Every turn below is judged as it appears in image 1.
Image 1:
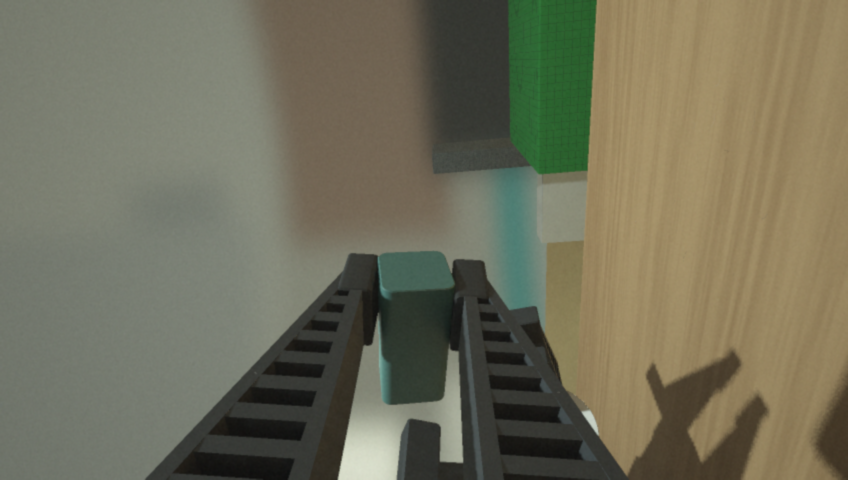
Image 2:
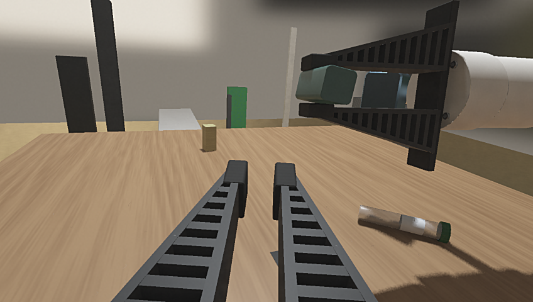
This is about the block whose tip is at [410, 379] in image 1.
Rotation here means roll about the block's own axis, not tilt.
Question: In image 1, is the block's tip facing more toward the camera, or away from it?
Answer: Away
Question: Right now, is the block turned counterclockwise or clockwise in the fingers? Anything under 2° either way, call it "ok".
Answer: Counterclockwise
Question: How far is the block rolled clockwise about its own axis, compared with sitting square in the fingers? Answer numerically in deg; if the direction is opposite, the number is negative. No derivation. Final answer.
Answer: -10
